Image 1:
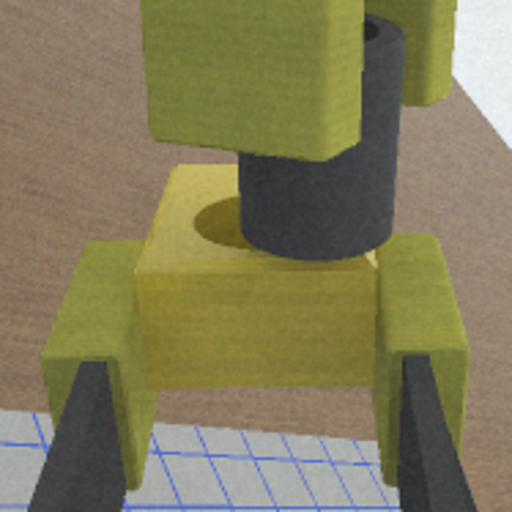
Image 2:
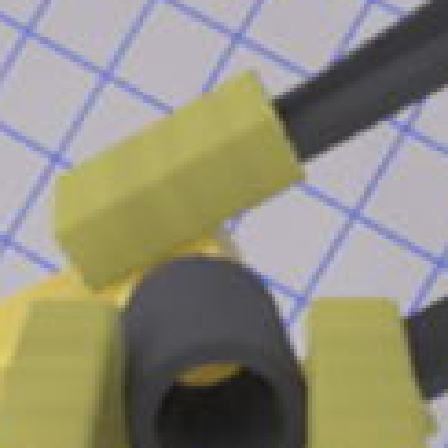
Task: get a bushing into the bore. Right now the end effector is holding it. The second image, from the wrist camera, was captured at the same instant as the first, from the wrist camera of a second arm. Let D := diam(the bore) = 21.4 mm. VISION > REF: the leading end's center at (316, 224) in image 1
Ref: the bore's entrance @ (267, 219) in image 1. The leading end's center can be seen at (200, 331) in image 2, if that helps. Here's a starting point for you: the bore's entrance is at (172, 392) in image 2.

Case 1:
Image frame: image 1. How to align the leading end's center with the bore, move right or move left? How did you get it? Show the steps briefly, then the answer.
Leading end at (316, 224), bore at (267, 219)
Gap along the axis ≈ 2.4 mm
Pushed straight in, it lands at (316, 240)
Its miss has a component of 48.6 px right
Scale that way ≈ 7.1 px/mm
Offset = 48.6 / 7.1 = 6.8 mm
=> left
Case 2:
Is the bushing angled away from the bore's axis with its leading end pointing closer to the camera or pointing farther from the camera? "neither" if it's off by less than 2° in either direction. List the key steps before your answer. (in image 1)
Leading end at (316, 224)
10 mm back along its center line: (317, 154)
If it were straight, that would be at (315, 152)
The difference has a component of 1.6 px closer to the camera
At about 2.55 px/mm, that's 1.6 / 2.55 = 0.6 mm
Its tail end leans asin(0.6 / 10) = 3° that way, so its leading end points farther from the camera
=> farther
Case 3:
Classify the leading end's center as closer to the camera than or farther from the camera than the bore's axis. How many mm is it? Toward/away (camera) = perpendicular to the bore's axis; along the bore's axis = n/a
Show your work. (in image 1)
Image 1: leading end at (316, 224), bore at (267, 219)
Image 2: leading end at (200, 331), bore at (172, 392)
Let g be the gap along the axis, d the offset away from image 1's camera, and s the offset to the right in image 1
s ≈ 6.8 mm
In image 1 it looks -0.9 mm out along the axis: 0.92 g + 0.38 d - 0.01 s = -0.9
In image 2 it looks 3.9 mm across the axis (right is positive): -0.89 d - 0.46 s = 3.9
Solving: g = 2.4 mm, d = -7.9 mm
=> 7.9 mm closer
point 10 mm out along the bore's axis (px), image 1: (264, 151)
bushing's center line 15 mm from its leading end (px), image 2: (211, 382)
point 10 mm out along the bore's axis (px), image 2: (174, 430)
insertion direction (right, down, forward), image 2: [-0.10, -0.52, 0.85]
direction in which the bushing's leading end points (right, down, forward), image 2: [-0.14, -0.48, 0.87]
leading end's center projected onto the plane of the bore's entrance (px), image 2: (199, 323)
